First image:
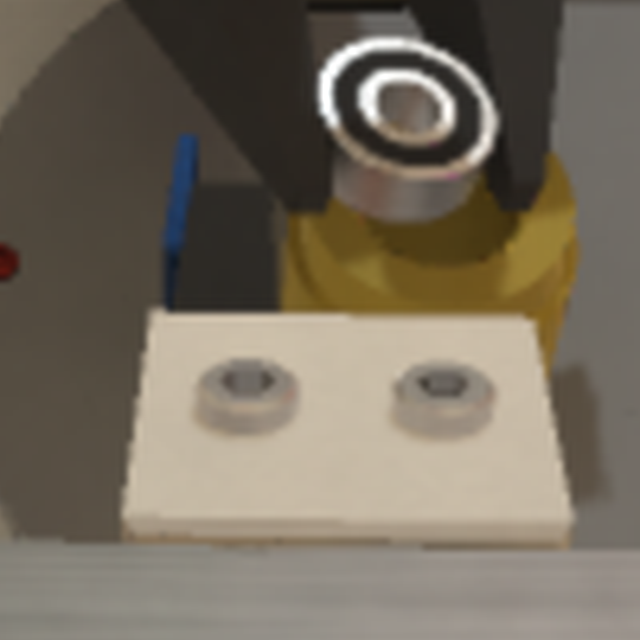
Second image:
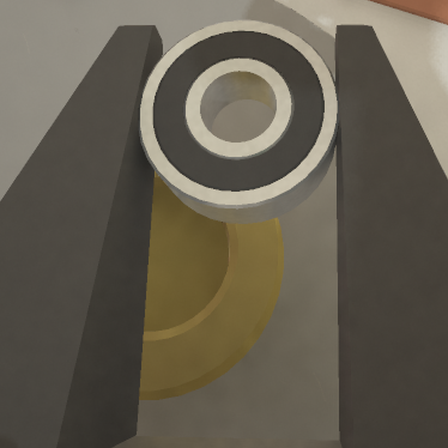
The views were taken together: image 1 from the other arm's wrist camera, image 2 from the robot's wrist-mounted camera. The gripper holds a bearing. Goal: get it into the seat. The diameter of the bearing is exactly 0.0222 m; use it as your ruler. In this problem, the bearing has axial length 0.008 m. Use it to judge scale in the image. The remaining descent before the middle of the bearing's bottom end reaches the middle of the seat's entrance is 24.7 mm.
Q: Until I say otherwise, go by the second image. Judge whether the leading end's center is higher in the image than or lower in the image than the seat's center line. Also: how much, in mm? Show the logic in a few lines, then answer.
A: Leading end at (245, 131), seat at (155, 249)
Gap along the axis ≈ 24.7 mm
Pushed straight in, it lands at (236, 178)
Its miss has a component of 73.2 px up in the image
Scale that way ≈ 6.57 px/mm
Offset = 73.2 / 6.57 = 11.1 mm
Answer: Higher, 11.1 mm

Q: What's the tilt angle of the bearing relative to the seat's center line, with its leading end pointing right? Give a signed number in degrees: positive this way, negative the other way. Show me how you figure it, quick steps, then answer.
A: Leading end at (245, 131)
10 mm back along its center line: (236, 99)
If it were straight, that would be at (251, 102)
The difference has a component of 14.5 px left
At about 9.39 px/mm, that's 14.5 / 9.39 = 1.5 mm
Its top leans asin(1.5 / 10) = 9° that way, so its leading end points right
Answer: 9

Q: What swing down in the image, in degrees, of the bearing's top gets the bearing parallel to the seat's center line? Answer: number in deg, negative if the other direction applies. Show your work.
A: Leading end at (245, 131)
10 mm back along its center line: (236, 99)
If it were straight, that would be at (251, 102)
The difference has a component of 2.8 px up in the image
At about 8.79 px/mm, that's 2.8 / 8.79 = 0.3 mm
Its top leans asin(0.3 / 10) = 2° that way, so its leading end points down in the image
Answer: 2

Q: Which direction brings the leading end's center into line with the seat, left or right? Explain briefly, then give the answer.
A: Leading end at (245, 131), seat at (155, 249)
Gap along the axis ≈ 24.7 mm
Pushed straight in, it lands at (236, 178)
Its miss has a component of 76.0 px right
Scale that way ≈ 6.49 px/mm
Offset = 76.0 / 6.49 = 11.7 mm
Answer: Left

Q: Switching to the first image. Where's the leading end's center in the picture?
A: (391, 150)

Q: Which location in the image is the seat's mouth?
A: (440, 195)

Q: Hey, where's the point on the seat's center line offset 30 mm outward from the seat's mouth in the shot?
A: (466, 44)

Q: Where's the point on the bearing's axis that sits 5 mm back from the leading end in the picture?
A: (401, 123)

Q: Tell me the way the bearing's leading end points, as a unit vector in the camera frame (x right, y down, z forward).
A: [-0.23, 0.56, 0.80]

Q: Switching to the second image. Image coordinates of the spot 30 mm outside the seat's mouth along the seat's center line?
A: (132, 214)

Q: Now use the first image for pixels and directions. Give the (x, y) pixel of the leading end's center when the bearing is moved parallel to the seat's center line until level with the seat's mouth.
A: (375, 271)
